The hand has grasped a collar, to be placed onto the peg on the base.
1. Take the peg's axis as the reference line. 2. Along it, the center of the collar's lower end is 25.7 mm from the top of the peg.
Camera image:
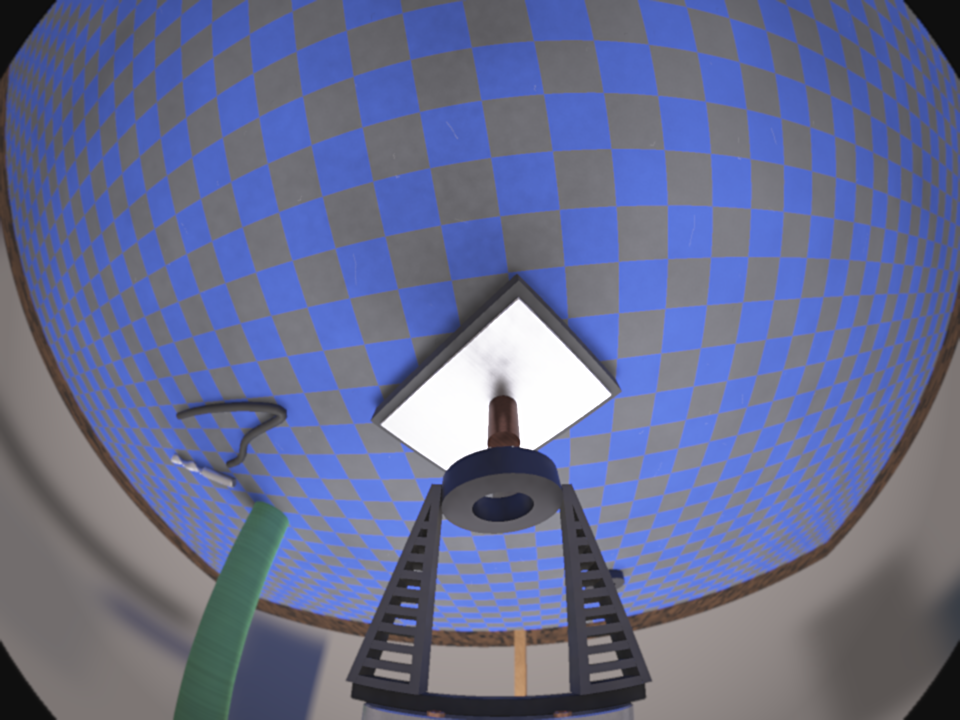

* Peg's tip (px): [503, 444]
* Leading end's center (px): [500, 482]
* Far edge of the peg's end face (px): [503, 455]
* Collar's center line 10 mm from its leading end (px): [502, 504]
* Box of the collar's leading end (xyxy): [442, 445, 557, 510]
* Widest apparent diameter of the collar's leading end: 115 px
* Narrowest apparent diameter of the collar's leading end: 64 px
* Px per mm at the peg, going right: 2.2
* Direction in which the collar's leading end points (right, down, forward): [-0.05, -0.58, 0.81]
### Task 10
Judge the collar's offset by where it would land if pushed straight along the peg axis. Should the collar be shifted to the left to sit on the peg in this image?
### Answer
No
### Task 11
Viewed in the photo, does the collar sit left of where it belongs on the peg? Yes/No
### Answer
Yes
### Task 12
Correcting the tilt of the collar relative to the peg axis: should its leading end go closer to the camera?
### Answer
No
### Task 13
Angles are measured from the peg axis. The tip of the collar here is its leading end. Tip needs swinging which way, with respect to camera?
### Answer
Away from the camera.
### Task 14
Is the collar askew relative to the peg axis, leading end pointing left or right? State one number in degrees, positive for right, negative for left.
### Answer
-4.9
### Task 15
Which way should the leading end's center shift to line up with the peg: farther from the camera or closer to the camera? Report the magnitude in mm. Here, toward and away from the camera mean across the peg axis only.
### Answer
4.0 mm farther
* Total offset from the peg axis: 4.3 mm
